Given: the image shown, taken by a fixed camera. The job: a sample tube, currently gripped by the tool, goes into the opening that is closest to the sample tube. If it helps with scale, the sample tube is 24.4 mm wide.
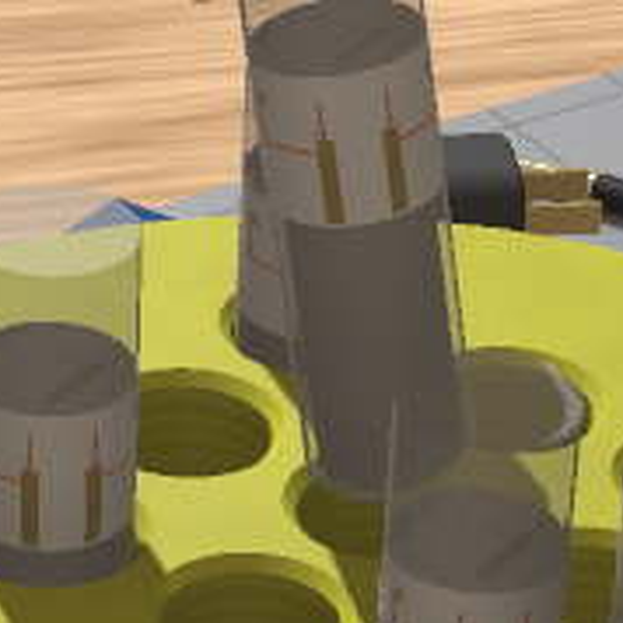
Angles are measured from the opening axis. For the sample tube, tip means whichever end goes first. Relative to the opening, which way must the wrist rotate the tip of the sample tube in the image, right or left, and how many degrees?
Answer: Left, 10.1 degrees
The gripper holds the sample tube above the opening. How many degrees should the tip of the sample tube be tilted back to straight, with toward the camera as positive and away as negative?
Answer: -2.7°
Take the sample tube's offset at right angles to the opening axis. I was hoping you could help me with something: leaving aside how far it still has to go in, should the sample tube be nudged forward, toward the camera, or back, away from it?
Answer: back
